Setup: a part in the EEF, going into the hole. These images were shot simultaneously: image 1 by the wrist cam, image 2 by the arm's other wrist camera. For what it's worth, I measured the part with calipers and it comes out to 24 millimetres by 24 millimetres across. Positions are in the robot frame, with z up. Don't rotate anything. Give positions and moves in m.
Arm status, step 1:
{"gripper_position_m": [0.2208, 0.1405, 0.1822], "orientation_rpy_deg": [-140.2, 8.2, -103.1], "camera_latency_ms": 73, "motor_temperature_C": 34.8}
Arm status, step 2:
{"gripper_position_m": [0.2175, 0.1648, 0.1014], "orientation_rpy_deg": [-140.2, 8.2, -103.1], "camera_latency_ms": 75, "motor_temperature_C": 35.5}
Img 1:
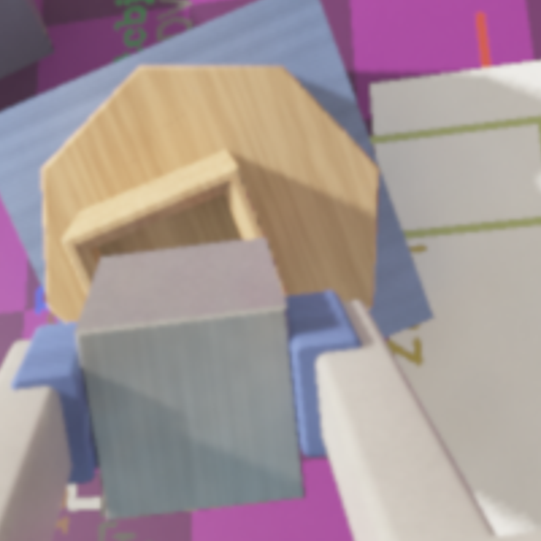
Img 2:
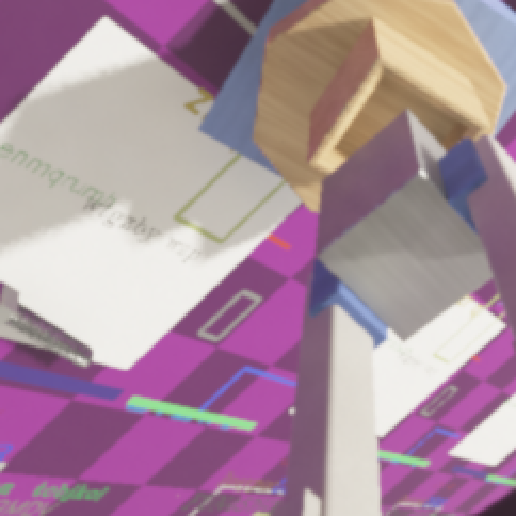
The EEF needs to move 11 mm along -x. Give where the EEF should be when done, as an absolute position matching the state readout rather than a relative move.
[0.2065, 0.1648, 0.1014]
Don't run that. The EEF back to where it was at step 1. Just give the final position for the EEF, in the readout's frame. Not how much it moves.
[0.2208, 0.1405, 0.1822]
